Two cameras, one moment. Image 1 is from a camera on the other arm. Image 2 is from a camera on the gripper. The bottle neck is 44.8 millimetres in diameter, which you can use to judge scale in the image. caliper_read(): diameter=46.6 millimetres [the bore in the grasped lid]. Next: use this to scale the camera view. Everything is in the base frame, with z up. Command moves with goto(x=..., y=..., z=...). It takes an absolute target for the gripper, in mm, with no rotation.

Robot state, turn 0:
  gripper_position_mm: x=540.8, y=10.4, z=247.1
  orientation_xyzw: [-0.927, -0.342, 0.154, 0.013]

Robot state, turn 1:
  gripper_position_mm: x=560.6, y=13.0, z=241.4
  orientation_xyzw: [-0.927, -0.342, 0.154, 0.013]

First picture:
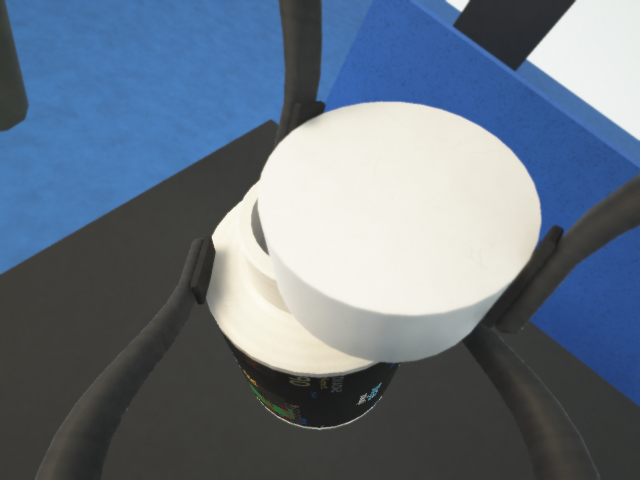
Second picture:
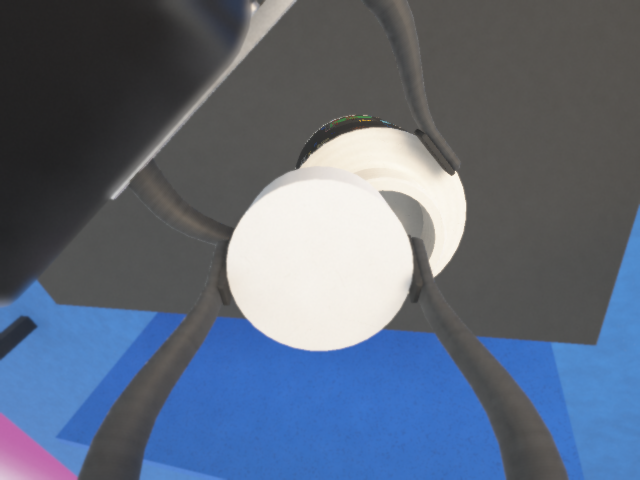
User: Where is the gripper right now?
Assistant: x=560.6, y=13.0, z=241.4

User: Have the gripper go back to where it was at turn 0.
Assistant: goto(x=540.8, y=10.4, z=247.1)

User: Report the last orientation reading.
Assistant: [-0.927, -0.342, 0.154, 0.013]
